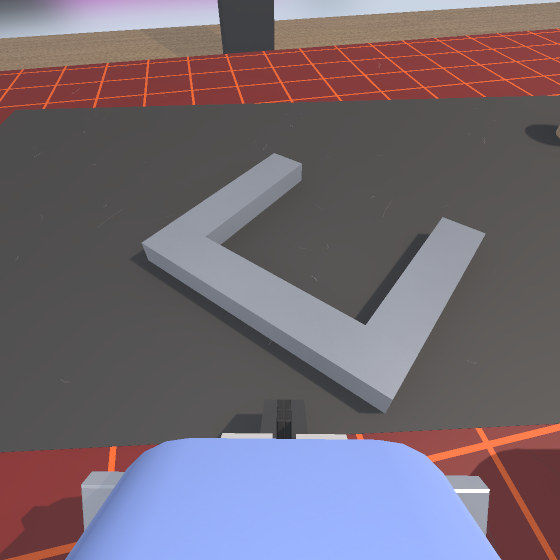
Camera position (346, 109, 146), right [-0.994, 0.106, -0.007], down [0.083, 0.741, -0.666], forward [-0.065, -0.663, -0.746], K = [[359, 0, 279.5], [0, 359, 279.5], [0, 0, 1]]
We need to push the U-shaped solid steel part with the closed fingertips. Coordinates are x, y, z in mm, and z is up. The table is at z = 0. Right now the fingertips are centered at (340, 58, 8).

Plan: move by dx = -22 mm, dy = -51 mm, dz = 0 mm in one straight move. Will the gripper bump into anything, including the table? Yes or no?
Yes
